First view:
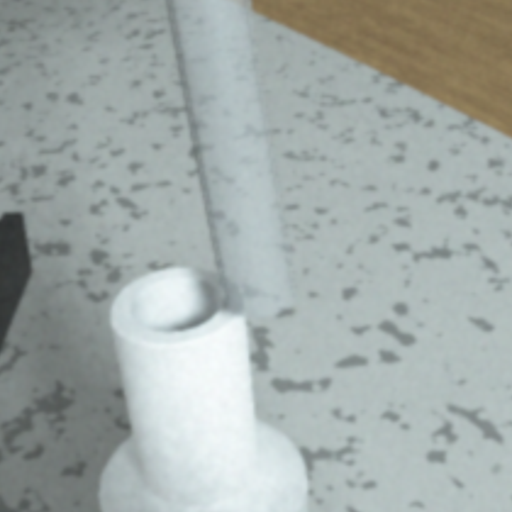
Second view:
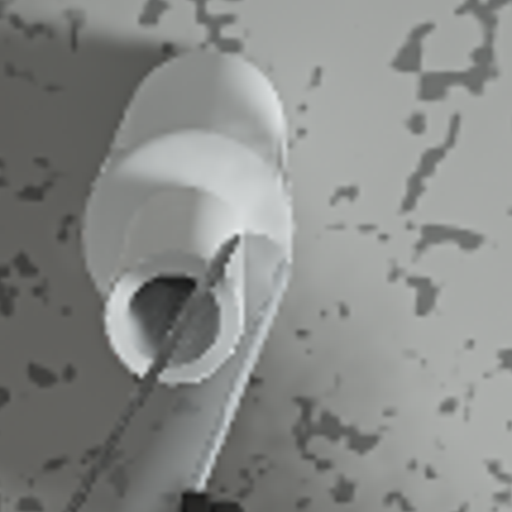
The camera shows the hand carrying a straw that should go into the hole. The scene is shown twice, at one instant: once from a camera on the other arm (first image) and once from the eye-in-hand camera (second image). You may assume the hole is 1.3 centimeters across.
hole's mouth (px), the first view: (176, 304)
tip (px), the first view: (261, 299)
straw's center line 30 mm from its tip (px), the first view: (222, 81)
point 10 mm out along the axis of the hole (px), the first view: (167, 243)
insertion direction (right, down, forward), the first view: [0.04, 0.83, 0.55]
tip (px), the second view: (250, 271)
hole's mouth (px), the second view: (172, 321)
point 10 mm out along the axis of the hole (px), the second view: (167, 350)
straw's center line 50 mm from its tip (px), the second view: (157, 458)
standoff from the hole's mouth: 3 mm
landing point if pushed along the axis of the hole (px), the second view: (250, 262)
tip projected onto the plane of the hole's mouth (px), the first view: (262, 318)

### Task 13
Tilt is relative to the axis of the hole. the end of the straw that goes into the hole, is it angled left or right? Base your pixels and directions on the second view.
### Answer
right

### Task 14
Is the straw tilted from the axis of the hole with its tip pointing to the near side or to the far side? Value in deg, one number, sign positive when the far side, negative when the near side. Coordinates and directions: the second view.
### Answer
-1

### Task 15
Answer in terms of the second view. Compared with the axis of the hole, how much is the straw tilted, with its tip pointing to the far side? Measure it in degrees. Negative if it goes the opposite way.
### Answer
-1

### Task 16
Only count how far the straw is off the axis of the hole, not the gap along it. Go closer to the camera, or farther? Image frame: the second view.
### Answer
Farther.

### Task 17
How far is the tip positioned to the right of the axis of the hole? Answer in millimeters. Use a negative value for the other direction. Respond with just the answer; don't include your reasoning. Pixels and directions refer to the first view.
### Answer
+12

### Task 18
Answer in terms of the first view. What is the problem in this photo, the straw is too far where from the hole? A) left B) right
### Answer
B

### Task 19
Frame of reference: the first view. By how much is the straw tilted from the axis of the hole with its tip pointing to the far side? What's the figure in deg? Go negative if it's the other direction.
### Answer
-8

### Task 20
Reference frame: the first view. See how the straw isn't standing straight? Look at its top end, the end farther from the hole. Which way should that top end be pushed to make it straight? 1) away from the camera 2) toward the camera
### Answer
2

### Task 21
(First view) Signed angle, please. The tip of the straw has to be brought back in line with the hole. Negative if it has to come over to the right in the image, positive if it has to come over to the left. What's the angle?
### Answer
5°

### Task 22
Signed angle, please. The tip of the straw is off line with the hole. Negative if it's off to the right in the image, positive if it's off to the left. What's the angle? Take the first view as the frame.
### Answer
-5°
